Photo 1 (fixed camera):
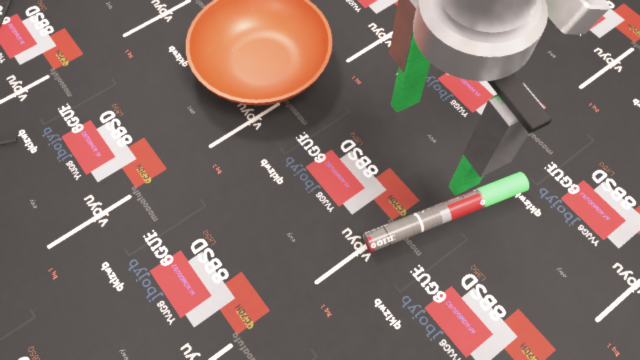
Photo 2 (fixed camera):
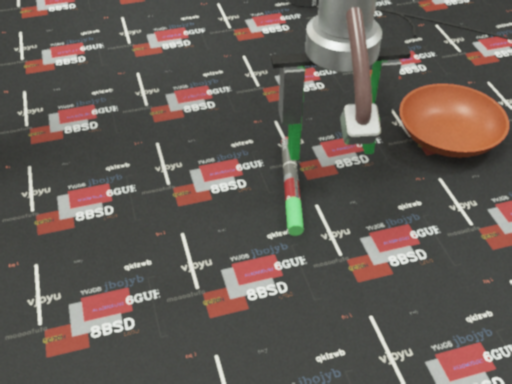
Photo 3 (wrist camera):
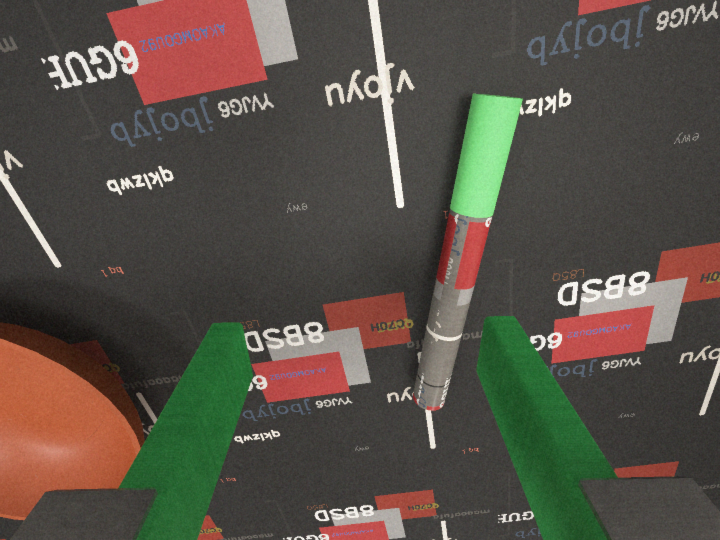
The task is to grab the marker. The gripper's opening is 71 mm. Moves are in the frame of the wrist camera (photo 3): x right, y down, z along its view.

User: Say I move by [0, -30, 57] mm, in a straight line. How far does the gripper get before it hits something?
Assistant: About 38 mm

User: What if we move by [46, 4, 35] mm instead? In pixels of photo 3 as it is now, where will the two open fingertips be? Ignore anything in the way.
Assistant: [388, 338] and [564, 334]

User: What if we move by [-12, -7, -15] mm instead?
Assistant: [190, 332] and [453, 326]
